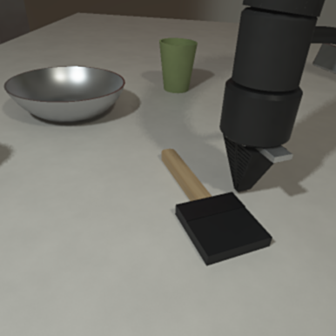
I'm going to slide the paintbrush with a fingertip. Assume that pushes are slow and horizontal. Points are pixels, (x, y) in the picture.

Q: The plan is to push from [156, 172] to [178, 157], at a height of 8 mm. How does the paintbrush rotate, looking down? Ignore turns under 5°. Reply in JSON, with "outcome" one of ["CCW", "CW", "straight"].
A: {"outcome": "CW"}

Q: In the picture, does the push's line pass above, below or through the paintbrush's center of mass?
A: Above it
